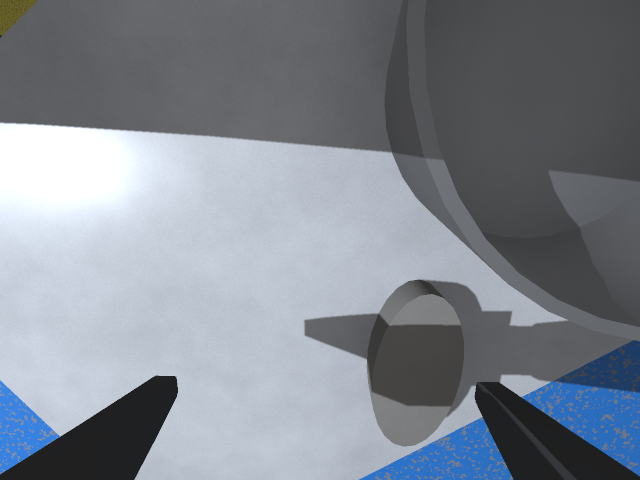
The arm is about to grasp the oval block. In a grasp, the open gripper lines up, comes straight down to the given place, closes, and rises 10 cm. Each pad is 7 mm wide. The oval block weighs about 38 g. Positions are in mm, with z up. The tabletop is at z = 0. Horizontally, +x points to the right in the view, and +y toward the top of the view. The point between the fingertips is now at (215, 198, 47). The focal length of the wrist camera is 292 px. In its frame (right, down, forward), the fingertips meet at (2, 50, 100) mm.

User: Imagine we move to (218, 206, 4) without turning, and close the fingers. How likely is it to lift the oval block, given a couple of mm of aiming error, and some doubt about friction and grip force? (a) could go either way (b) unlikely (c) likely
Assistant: b

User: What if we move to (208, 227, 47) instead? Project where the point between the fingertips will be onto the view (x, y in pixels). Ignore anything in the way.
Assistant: (303, 310)

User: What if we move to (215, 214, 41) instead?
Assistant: (325, 336)
